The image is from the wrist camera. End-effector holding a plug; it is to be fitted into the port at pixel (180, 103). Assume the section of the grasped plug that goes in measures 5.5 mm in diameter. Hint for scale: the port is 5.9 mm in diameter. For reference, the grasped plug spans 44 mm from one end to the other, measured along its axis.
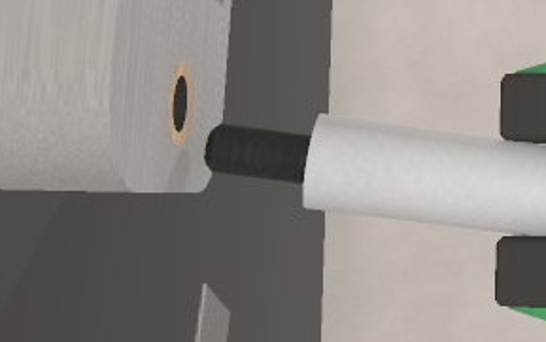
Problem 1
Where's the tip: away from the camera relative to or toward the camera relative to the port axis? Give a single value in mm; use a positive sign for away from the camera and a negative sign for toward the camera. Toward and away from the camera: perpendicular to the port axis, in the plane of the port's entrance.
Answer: 6.7

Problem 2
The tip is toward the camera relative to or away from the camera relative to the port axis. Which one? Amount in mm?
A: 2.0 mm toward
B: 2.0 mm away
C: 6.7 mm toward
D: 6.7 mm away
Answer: D

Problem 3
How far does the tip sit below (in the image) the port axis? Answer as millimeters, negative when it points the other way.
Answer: 4.4

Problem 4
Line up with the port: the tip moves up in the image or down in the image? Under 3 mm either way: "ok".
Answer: up

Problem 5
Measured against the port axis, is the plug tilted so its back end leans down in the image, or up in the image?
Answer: down

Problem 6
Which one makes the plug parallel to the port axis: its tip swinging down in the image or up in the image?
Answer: down
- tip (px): [209, 146]
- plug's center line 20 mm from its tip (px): [395, 171]
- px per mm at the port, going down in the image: 9.8
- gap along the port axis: 1.7 mm
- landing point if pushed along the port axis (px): [192, 146]
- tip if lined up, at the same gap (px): [198, 104]
